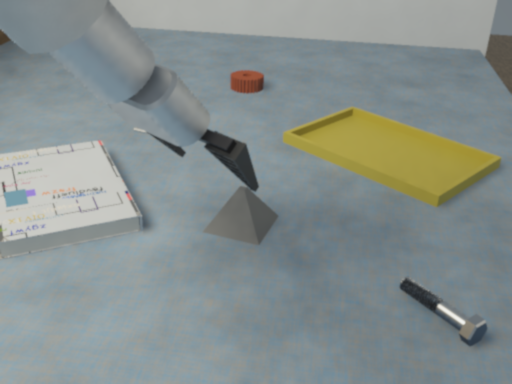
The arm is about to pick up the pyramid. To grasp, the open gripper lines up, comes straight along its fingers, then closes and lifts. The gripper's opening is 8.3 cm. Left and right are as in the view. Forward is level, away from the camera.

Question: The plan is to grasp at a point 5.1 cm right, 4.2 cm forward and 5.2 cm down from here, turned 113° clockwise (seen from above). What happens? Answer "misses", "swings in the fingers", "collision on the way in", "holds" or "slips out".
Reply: collision on the way in
